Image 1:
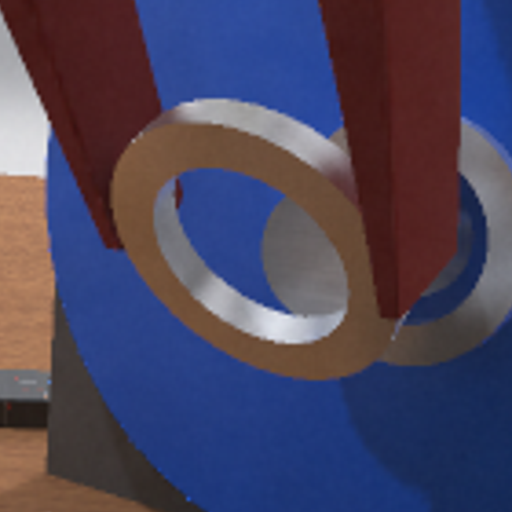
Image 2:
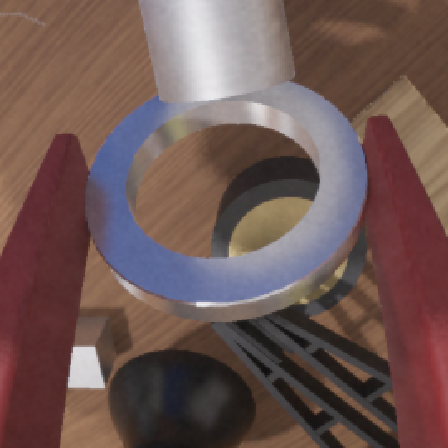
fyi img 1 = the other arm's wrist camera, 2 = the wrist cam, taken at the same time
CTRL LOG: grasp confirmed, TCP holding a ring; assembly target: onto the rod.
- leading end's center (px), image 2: [221, 171]
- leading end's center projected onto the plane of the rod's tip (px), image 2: [206, 92]
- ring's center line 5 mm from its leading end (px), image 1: [249, 257]
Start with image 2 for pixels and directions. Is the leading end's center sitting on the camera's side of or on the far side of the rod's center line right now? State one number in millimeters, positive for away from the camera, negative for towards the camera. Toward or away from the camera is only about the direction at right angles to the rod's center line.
-3.1
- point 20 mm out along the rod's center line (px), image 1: [254, 268]
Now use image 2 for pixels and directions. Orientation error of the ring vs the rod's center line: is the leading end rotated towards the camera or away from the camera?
towards
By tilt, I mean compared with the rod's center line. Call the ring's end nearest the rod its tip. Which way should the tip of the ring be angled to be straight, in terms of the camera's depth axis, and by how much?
Away from the camera, 34°
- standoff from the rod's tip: 12.1 mm
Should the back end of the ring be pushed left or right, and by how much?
Left, 2°
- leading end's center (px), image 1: [267, 234]
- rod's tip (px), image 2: [227, 85]
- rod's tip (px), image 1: [323, 254]
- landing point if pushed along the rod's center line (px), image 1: [308, 227]
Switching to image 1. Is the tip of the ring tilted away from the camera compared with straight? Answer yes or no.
no
